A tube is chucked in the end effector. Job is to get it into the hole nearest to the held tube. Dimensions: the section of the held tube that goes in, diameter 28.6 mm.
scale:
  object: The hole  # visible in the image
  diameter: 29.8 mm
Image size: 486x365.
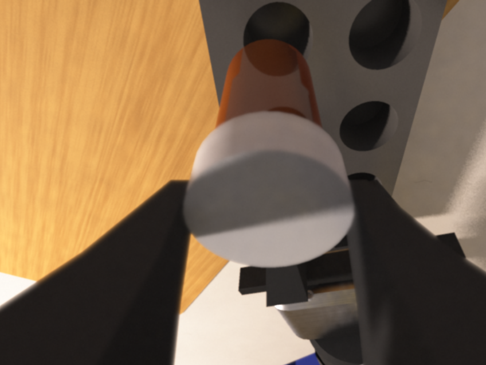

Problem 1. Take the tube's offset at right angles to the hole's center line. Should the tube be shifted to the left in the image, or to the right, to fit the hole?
It should be shifted to the right.
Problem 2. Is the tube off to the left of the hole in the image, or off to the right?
It's off to the left.
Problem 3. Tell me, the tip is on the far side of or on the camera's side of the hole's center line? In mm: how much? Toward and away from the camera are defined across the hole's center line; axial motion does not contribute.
camera's side, 0.3 mm
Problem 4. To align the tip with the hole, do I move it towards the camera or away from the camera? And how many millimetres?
away, 0.3 mm
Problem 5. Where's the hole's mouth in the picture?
(278, 42)
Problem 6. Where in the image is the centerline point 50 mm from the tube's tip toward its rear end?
(268, 179)
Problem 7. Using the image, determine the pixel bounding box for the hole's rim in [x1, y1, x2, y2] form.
[243, 1, 312, 76]
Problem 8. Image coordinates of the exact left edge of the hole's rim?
(243, 43)
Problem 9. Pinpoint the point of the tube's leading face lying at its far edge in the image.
(270, 117)
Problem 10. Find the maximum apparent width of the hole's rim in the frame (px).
75 px
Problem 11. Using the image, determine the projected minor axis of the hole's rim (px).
69 px
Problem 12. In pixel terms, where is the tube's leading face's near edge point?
(267, 43)
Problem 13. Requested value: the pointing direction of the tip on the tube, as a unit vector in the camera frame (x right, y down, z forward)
[0.00, -0.71, 0.70]
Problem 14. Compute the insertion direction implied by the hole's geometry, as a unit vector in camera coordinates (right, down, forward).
[0.00, -0.71, 0.70]
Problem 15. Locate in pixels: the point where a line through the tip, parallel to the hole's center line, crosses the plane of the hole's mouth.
(268, 41)
